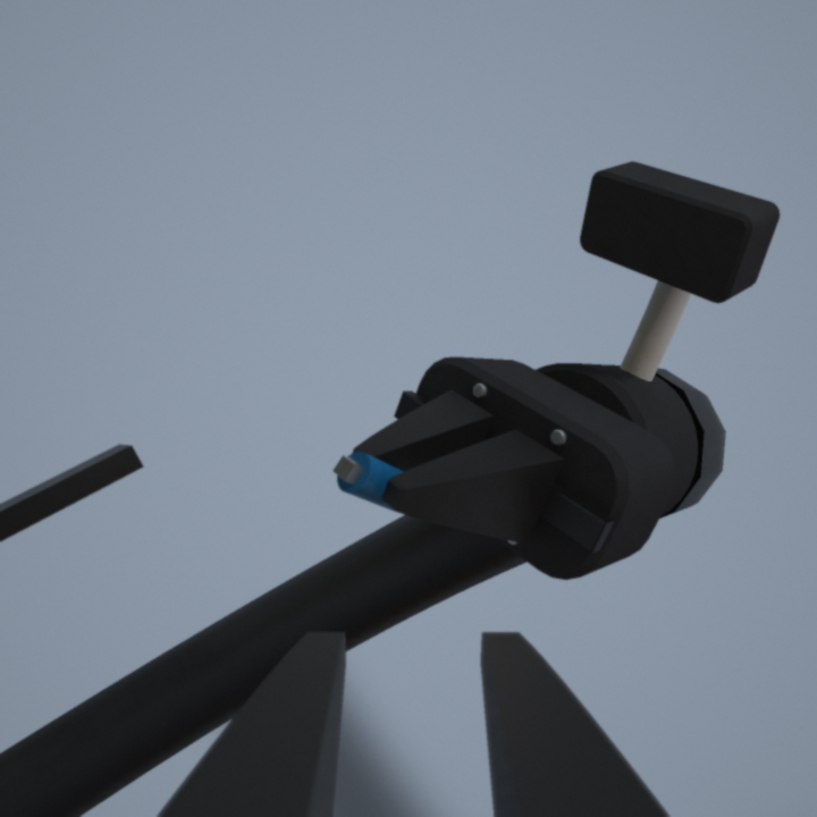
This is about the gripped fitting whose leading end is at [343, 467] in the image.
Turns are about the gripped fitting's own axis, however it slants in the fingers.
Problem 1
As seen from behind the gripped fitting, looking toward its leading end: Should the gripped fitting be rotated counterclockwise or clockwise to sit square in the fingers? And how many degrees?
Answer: 0.0°
